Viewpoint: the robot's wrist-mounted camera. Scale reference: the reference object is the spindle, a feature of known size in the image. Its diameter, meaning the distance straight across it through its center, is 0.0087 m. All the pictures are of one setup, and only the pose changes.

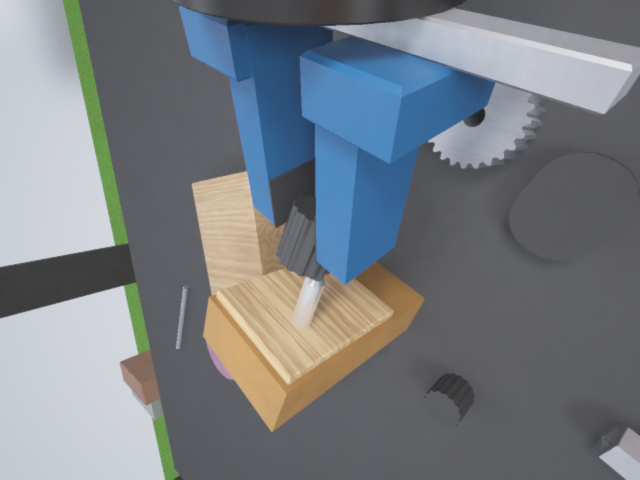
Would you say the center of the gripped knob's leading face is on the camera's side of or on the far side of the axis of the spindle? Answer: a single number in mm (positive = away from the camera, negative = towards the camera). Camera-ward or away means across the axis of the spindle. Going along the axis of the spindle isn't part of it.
-8.4
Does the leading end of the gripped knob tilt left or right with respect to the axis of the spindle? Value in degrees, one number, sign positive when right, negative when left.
-3
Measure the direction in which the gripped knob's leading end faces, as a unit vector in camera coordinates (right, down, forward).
[-0.33, 0.81, 0.49]

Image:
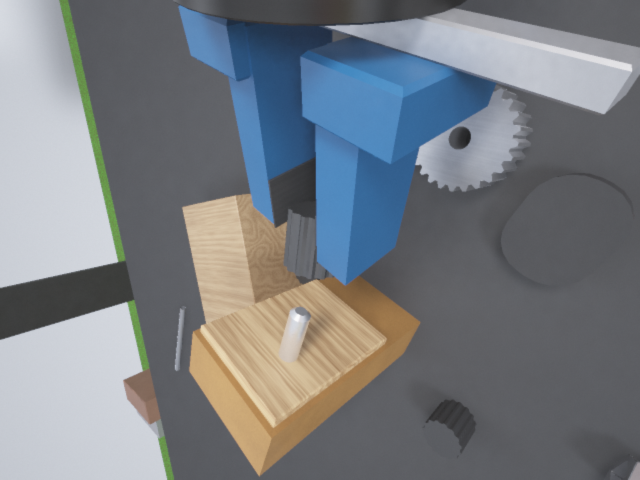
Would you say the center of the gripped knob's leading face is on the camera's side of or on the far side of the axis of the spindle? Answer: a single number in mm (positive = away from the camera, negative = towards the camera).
1.1
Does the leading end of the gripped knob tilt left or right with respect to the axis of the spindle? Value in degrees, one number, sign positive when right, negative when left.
8
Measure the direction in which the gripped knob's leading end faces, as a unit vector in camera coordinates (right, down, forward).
[-0.12, 0.92, 0.38]

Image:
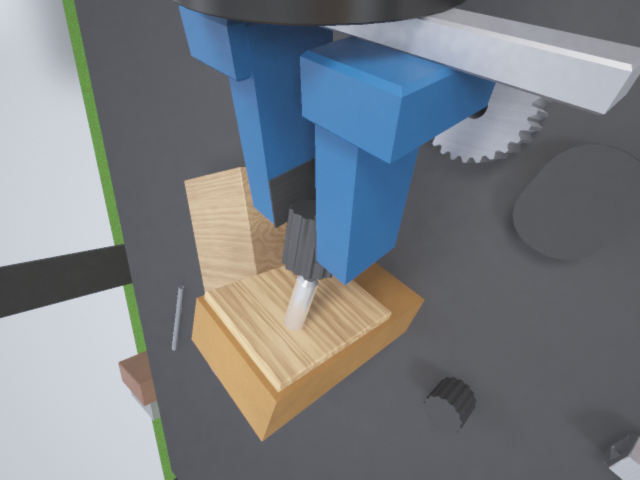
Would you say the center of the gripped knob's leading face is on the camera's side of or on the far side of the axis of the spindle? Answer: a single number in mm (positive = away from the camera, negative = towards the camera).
-2.5
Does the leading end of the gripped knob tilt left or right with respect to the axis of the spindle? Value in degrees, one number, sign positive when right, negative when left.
7
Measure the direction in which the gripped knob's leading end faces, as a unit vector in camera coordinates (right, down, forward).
[-0.17, 0.89, 0.43]

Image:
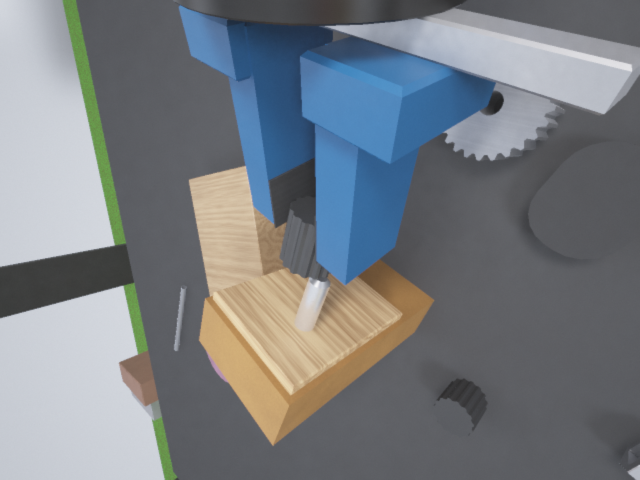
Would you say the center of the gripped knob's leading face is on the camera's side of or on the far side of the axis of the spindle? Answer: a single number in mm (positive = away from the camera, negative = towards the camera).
1.1
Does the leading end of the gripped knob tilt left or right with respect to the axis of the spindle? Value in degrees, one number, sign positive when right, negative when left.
2
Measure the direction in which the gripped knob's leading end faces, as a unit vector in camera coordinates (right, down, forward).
[-0.23, 0.80, 0.55]

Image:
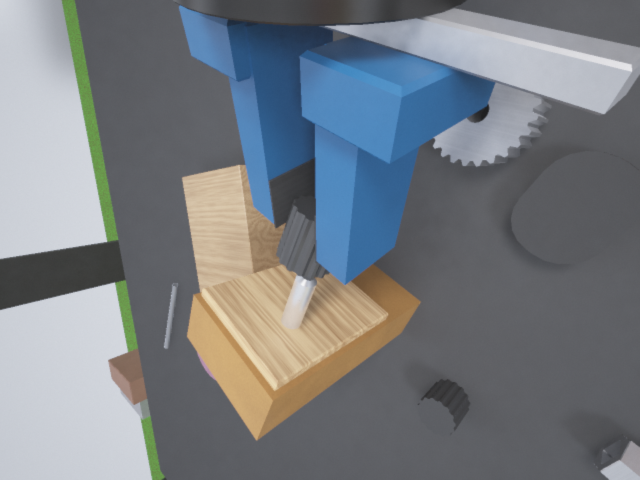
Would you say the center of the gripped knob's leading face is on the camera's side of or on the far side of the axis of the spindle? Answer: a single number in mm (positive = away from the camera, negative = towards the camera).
-1.5
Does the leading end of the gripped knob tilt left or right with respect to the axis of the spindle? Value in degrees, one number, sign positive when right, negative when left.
-2
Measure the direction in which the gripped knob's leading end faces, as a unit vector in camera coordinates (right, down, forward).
[-0.34, 0.81, 0.49]

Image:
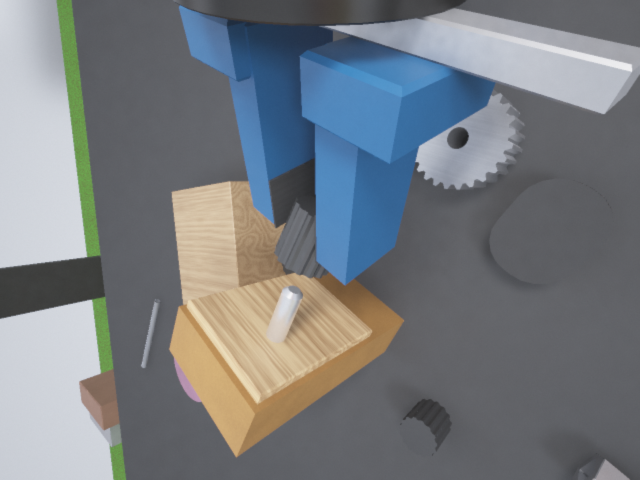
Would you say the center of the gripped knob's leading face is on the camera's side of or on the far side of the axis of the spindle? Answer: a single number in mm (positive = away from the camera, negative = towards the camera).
-2.4
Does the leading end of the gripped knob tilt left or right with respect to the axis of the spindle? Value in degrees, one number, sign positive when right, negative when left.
-3
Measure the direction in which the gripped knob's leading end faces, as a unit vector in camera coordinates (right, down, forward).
[-0.40, 0.82, 0.41]

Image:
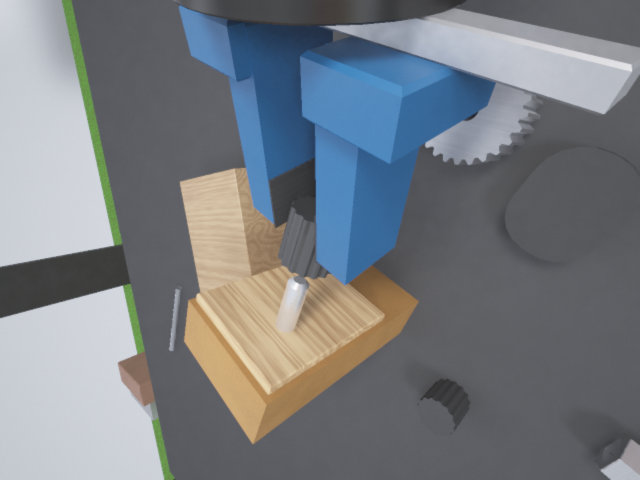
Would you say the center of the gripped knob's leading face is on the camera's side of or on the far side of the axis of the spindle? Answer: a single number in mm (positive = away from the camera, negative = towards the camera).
0.0
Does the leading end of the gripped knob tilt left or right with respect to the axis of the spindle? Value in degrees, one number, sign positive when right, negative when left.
0
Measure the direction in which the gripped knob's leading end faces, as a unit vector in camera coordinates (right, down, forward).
[-0.28, 0.82, 0.50]

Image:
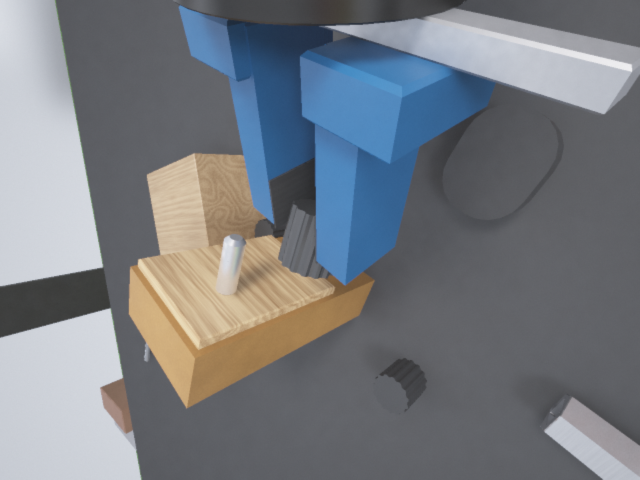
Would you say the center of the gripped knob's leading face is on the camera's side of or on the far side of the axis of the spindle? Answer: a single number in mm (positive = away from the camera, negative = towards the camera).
-11.5
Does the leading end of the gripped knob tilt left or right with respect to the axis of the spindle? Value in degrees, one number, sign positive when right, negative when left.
0
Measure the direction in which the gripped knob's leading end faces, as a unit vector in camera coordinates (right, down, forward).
[-0.28, 0.89, 0.36]
